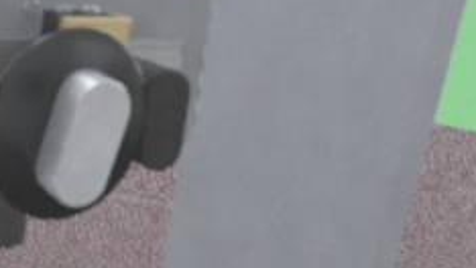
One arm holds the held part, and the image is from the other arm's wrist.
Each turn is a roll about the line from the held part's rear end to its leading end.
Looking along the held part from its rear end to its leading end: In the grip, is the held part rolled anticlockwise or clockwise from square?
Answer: Anticlockwise
